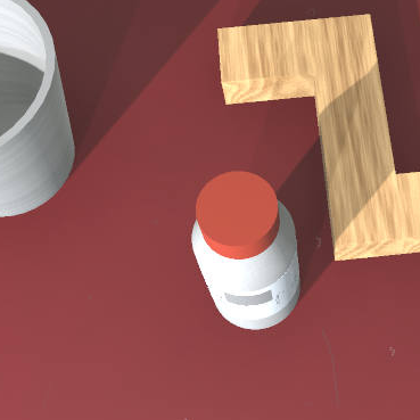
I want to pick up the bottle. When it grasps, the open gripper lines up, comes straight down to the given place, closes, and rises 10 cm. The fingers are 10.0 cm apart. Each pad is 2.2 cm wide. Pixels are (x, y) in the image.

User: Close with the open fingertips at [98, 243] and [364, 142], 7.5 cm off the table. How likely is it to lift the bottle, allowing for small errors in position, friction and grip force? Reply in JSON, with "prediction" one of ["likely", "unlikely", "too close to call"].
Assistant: {"prediction": "likely"}
